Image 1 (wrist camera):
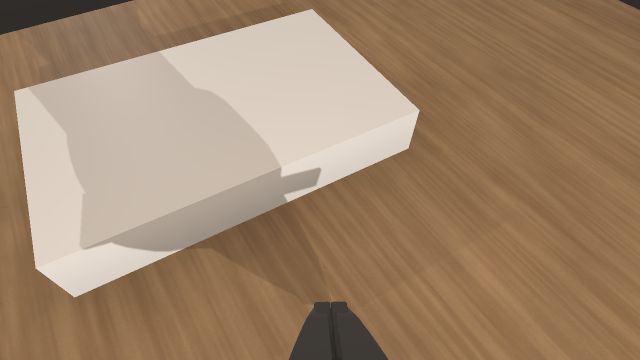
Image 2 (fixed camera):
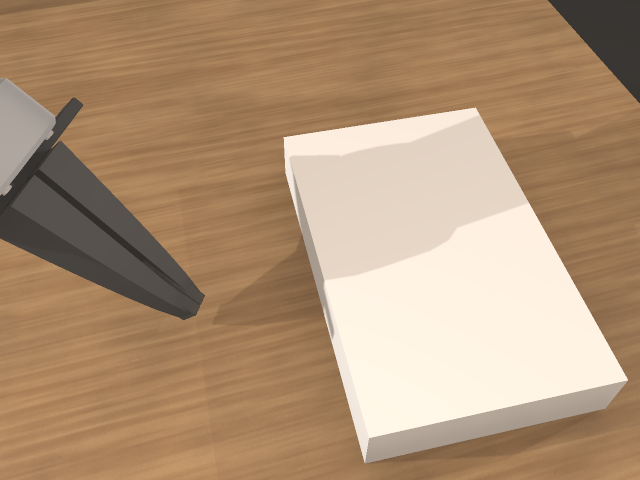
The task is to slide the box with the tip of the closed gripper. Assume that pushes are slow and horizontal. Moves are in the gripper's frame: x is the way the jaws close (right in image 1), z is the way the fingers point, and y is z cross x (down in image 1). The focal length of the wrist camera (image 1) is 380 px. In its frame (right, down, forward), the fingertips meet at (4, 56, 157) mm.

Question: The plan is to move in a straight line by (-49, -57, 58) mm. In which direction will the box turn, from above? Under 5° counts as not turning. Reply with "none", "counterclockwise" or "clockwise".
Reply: none

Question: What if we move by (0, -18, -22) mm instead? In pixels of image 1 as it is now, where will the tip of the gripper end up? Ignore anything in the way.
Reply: (333, 296)

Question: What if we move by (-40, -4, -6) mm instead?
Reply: (230, 313)

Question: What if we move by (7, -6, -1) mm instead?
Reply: (348, 301)

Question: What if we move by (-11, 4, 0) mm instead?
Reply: (303, 324)
